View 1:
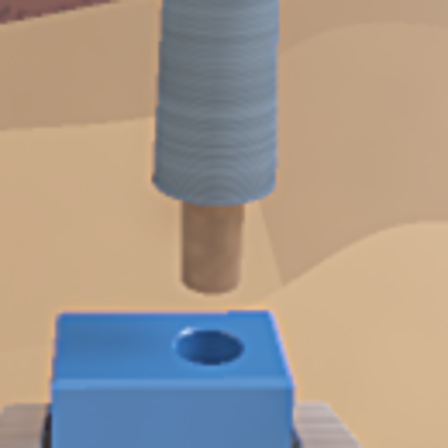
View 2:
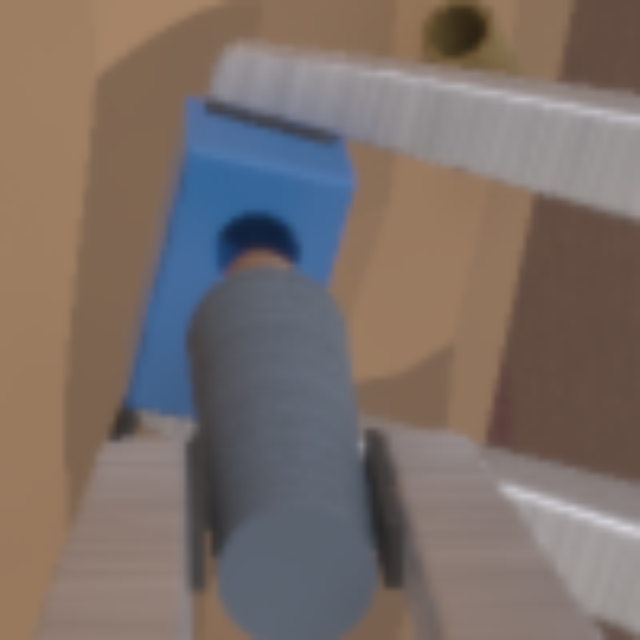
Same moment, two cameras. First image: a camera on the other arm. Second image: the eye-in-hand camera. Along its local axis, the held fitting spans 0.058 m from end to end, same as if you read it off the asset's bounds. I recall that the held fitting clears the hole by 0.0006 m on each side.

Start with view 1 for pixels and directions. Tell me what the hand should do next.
It's lined up and straight, so guide it straight in.
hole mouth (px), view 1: (208, 345)
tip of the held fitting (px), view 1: (210, 280)
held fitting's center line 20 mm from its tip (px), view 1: (215, 138)
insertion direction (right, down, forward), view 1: [0.02, 0.91, 0.41]
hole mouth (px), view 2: (255, 253)
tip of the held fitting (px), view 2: (260, 287)
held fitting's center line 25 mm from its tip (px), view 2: (272, 387)
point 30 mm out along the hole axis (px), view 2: (269, 365)
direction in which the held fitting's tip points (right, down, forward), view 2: [0.00, -0.25, 0.97]
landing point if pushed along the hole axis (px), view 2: (255, 253)
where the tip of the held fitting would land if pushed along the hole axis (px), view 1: (208, 345)
